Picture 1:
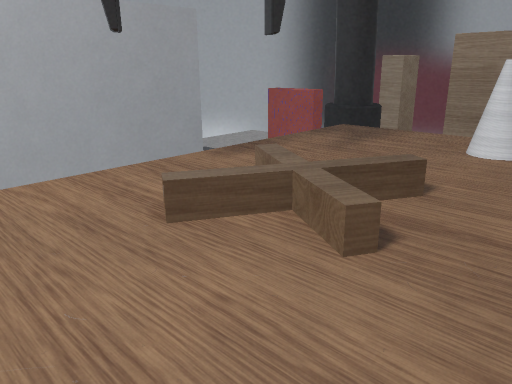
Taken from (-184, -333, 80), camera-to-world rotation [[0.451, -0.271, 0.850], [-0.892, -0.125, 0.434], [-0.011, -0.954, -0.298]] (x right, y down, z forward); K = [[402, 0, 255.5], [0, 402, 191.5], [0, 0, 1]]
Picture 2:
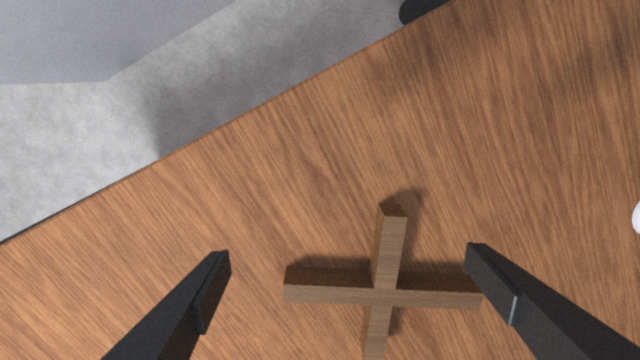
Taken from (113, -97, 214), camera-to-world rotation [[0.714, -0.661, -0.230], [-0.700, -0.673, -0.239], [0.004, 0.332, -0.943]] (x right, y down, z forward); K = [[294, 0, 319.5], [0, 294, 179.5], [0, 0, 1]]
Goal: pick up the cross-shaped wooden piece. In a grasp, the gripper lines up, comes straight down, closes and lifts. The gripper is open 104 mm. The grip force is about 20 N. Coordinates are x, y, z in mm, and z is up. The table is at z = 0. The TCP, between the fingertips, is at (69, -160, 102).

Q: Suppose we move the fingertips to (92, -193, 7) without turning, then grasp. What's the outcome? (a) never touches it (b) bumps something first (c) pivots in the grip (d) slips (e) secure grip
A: a

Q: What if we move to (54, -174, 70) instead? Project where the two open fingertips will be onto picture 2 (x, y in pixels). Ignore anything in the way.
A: (248, 258) and (430, 252)

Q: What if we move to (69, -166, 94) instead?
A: (245, 258) and (463, 252)
